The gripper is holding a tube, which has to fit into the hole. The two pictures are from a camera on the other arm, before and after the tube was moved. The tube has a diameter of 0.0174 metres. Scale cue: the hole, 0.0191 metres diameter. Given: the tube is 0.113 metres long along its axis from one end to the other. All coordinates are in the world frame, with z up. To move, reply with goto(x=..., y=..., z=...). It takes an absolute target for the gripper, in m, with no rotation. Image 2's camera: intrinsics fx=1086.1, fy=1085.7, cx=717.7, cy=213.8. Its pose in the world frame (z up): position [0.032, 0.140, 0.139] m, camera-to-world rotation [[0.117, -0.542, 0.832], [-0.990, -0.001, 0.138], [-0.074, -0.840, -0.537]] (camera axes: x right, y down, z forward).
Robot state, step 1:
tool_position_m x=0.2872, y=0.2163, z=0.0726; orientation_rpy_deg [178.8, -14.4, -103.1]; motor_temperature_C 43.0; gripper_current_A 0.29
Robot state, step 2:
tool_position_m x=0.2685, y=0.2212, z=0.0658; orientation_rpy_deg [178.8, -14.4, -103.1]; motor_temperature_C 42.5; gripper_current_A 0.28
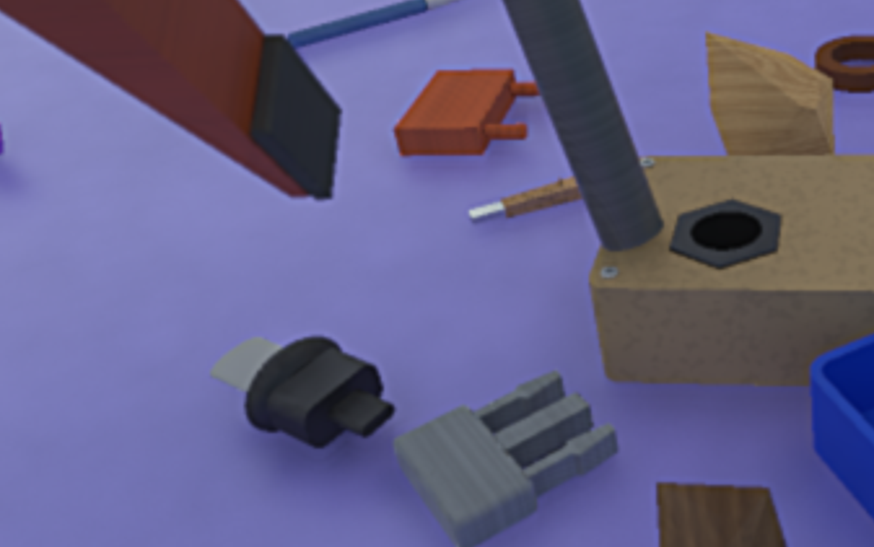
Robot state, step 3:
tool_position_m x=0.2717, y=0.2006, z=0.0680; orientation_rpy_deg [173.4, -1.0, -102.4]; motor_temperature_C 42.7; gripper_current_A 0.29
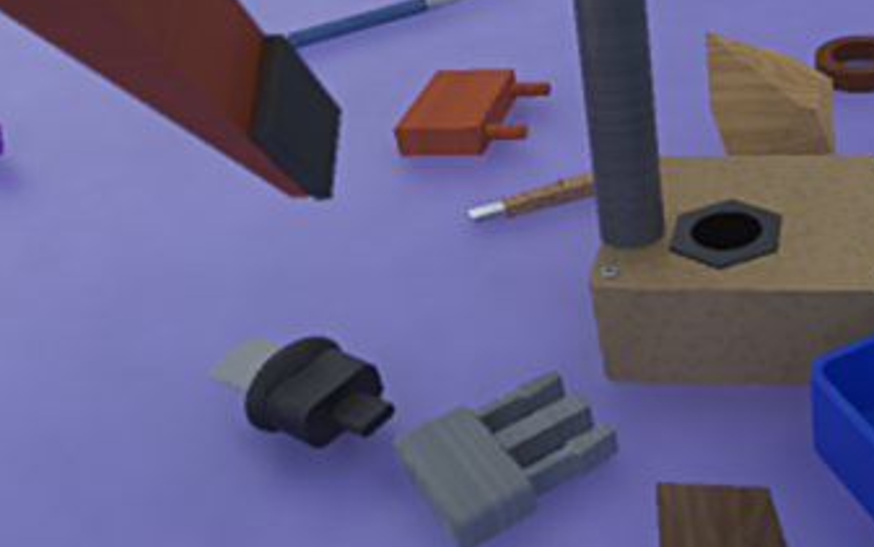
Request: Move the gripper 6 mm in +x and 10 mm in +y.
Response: goto(x=0.2777, y=0.2106, z=0.0680)

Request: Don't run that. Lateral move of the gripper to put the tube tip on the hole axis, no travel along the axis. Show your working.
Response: Now at x=0.2717, y=0.2006, z=0.0680
Move by x=0.0050, y=-0.0240, z=0.0000
x: 0.2717 + 0.0050 = 0.2767
y: 0.2006 - 0.0240 = 0.1766
z: 0.0680 + 0.0000 = 0.0680
Answer: goto(x=0.2767, y=0.1766, z=0.0680)

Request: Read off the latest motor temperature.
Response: 42.7 C

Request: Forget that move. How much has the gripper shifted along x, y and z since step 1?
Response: x=-0.0155, y=-0.0157, z=-0.0046

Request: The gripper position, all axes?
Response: x=0.2717, y=0.2006, z=0.0680
